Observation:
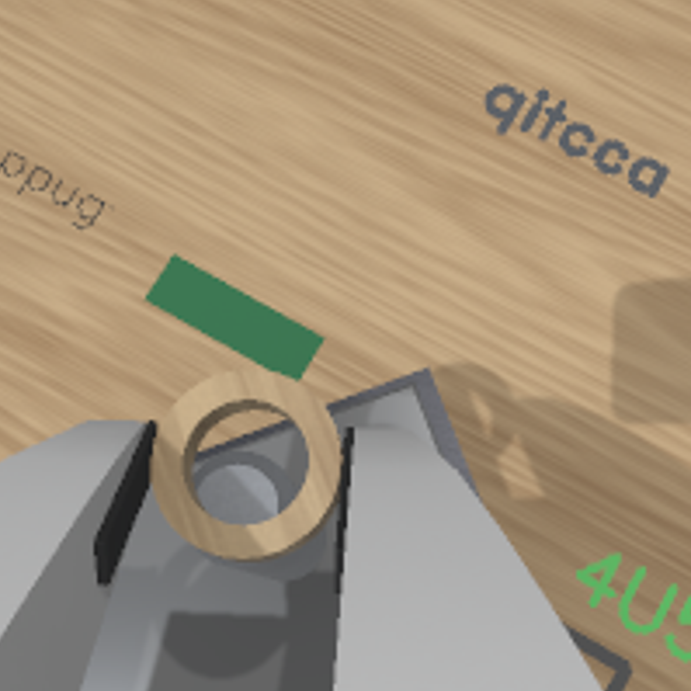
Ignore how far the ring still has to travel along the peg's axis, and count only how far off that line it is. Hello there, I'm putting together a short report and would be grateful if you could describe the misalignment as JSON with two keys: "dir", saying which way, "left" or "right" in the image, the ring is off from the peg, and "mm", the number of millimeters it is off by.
{"dir": "right", "mm": 2.3}

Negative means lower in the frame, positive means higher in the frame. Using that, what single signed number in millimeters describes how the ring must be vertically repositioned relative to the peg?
-4.2 mm
